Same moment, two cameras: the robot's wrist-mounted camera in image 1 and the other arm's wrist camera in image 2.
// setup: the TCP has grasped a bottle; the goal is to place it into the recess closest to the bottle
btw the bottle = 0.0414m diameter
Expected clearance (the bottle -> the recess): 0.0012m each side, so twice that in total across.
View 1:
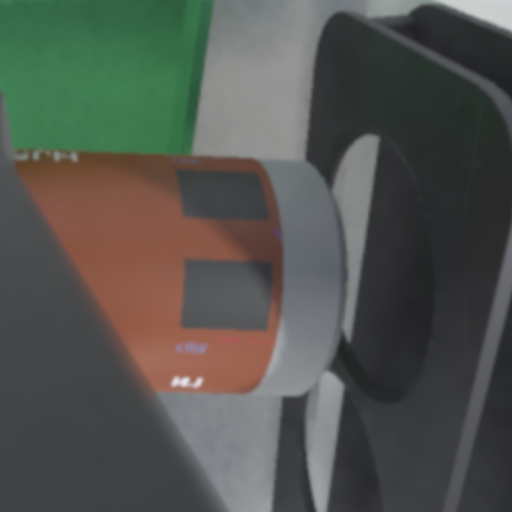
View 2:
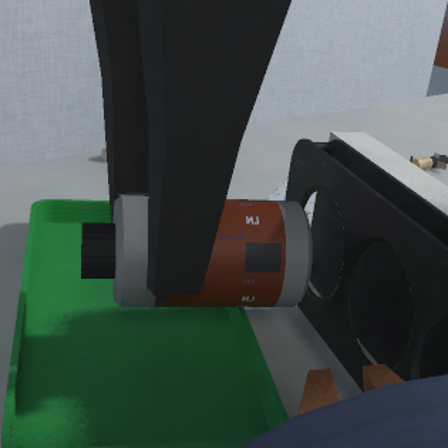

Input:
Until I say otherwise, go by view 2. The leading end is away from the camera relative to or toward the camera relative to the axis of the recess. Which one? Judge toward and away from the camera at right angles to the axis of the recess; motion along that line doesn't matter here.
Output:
Toward
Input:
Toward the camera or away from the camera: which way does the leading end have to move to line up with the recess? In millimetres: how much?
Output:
2.2 mm away
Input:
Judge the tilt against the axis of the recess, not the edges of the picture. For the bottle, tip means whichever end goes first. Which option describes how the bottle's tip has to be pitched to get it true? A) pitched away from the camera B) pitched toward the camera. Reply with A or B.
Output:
A
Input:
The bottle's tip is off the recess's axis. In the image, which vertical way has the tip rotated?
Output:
Down
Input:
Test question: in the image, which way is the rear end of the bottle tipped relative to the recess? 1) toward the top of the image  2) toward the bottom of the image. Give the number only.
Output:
1
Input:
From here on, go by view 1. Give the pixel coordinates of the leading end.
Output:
(301,277)
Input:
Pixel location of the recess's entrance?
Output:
(364,262)
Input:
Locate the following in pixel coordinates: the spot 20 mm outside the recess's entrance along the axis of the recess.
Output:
(247,271)
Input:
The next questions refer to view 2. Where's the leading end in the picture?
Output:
(297,254)
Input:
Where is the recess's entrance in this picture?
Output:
(317,244)
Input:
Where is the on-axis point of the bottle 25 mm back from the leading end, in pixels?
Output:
(235,253)
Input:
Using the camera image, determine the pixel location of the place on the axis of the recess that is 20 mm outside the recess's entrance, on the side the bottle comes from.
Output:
(270,245)
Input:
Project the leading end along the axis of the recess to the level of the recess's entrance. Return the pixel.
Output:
(319,253)
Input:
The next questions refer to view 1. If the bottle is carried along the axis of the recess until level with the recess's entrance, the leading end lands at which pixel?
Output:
(356,273)
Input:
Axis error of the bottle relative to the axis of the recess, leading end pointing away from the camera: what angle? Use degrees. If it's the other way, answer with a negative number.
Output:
3
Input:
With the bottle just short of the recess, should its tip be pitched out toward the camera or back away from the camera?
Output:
Out toward the camera
